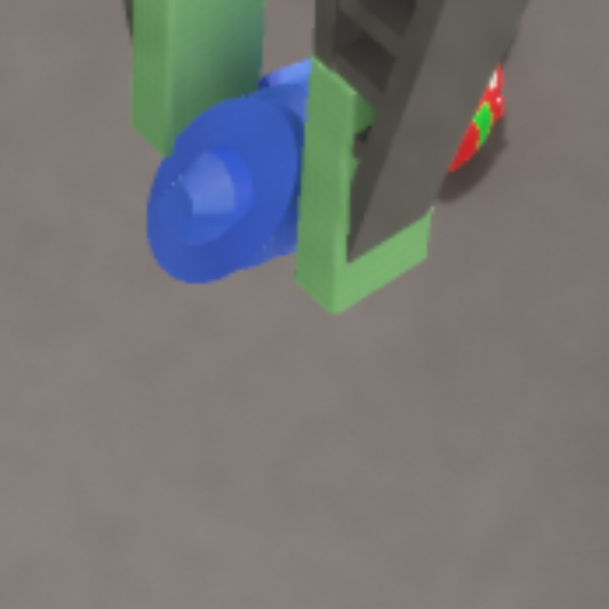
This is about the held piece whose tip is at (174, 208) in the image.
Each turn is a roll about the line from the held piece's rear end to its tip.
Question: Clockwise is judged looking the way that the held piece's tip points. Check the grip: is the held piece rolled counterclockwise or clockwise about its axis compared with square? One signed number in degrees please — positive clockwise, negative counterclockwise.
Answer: -27
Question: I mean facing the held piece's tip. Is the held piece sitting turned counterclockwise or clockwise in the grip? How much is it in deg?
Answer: 27 deg clockwise
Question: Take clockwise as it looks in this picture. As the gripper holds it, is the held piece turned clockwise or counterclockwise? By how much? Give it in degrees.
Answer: 27 deg clockwise
